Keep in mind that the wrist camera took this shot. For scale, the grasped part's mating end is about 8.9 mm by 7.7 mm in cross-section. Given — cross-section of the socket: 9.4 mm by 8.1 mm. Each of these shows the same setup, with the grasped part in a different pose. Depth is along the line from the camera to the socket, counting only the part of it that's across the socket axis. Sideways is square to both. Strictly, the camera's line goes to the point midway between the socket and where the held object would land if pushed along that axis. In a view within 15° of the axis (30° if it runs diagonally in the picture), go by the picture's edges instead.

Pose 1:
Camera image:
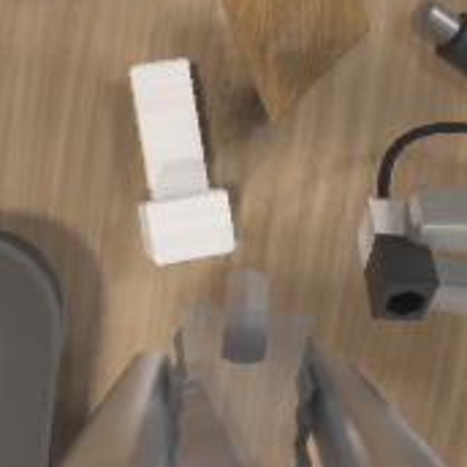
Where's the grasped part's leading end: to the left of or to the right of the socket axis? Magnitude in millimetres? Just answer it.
Left, 31 mm
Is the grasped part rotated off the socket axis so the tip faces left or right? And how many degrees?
Right, 7°
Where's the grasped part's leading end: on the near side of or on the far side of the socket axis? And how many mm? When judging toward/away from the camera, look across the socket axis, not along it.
Near side, 16 mm
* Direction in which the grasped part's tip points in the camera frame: [0.08, -0.94, 0.34]

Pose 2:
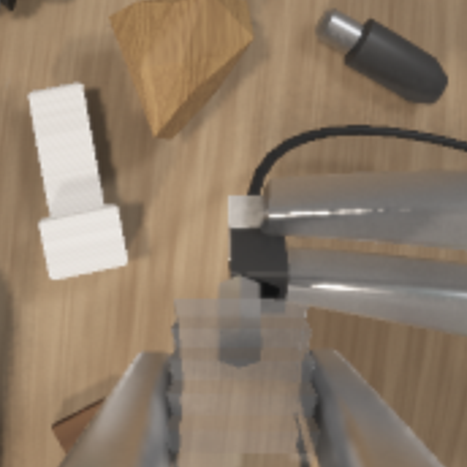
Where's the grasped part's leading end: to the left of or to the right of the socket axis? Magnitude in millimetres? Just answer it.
Left, 4 mm
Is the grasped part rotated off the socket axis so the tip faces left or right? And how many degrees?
Right, 2°
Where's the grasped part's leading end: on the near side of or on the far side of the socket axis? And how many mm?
Near side, 5 mm
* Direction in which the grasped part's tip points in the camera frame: [0.02, -0.85, 0.53]

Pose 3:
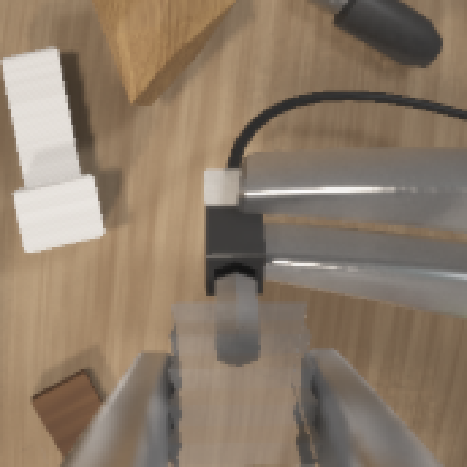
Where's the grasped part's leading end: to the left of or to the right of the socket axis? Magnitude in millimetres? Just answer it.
0 mm
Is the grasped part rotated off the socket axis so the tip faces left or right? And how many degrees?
0°
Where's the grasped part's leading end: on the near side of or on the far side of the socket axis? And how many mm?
0 mm
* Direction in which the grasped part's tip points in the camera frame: [-0.01, -0.89, 0.46]

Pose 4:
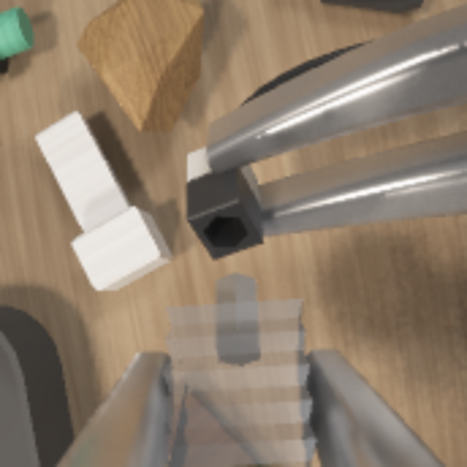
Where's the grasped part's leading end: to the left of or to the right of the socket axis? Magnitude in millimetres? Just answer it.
Right, 1 mm
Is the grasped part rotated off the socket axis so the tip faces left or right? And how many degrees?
Right, 1°
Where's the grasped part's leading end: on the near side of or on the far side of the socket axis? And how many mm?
Far side, 3 mm
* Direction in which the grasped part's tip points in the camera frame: [-0.01, -0.89, 0.46]

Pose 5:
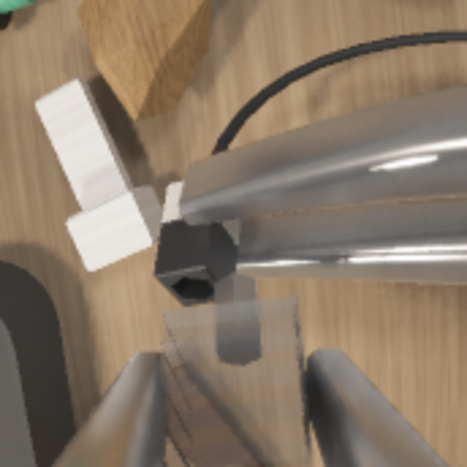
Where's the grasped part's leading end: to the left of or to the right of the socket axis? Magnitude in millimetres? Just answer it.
Right, 8 mm
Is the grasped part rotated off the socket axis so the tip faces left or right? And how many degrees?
Left, 6°
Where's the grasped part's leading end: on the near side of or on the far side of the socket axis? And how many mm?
Near side, 4 mm
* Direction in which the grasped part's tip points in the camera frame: [-0.01, -0.89, 0.46]

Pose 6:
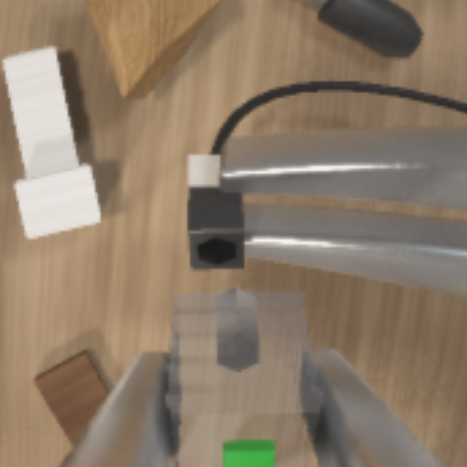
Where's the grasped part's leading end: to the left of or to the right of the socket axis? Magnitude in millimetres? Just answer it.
Right, 3 mm
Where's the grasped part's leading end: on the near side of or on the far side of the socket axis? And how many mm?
Far side, 1 mm
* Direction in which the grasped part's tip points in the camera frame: [-0.01, -0.70, 0.71]

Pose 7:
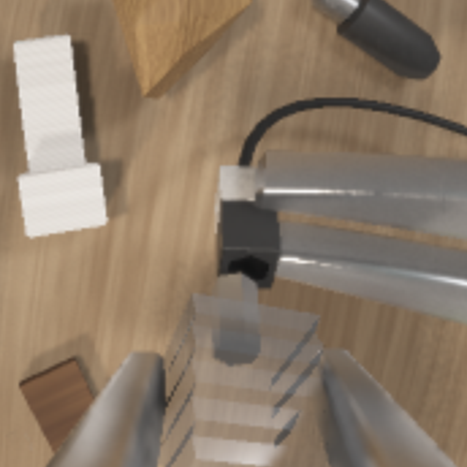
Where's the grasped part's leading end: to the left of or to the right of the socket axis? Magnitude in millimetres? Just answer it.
Left, 3 mm
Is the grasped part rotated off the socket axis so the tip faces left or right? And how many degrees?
0°
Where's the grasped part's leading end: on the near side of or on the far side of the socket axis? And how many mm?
Near side, 2 mm
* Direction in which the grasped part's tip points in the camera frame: [-0.01, -0.89, 0.46]

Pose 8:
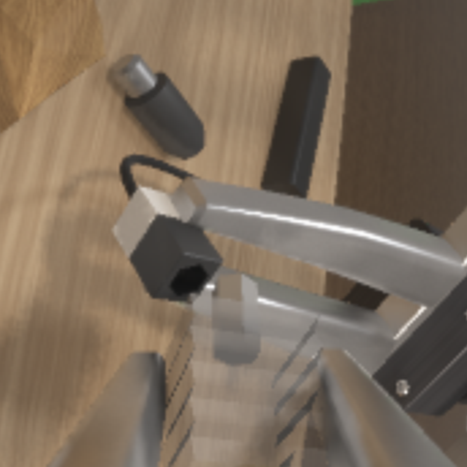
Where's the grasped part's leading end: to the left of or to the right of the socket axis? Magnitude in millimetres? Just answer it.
Right, 7 mm
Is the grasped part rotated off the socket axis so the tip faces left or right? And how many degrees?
Right, 25°
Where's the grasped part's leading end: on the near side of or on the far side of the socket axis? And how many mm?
Near side, 5 mm
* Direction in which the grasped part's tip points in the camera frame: [-0.01, -0.89, 0.46]
